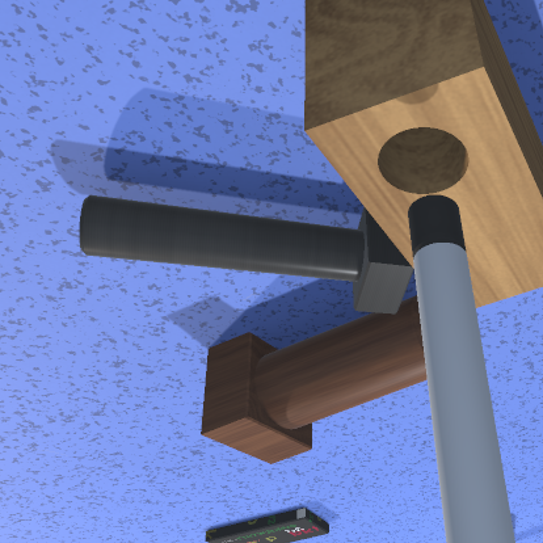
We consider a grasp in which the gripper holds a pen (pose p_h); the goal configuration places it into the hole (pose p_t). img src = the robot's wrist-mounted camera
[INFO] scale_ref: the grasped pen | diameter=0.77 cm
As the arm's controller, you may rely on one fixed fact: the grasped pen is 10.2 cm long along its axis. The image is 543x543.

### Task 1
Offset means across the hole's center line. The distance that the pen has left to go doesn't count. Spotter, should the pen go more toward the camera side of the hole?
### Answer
No
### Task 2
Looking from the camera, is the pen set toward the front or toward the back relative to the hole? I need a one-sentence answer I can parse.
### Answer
It is set toward the front.
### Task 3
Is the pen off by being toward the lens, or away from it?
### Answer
Toward the lens, 3.5 mm.
